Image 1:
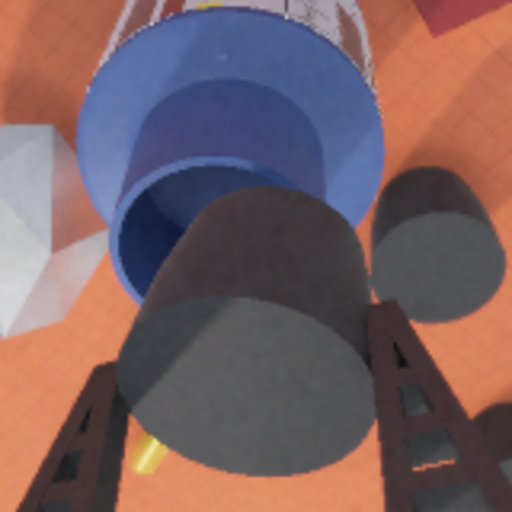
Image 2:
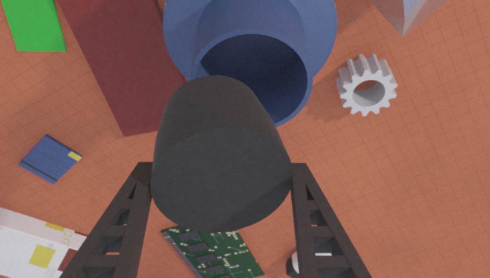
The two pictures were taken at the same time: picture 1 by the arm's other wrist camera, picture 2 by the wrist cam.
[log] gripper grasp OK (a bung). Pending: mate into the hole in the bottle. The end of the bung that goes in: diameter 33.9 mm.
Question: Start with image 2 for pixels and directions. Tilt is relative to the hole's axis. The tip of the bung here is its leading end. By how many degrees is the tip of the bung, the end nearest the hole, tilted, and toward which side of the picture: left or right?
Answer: 8.0° to the left
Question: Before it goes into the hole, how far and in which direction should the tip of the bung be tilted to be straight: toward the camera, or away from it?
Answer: 1.7° toward the camera
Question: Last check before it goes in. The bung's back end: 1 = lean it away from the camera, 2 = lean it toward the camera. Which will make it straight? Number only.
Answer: 1
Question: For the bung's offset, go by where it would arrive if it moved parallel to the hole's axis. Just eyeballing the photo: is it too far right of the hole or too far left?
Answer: It's too far left.
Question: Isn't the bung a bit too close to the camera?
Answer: No
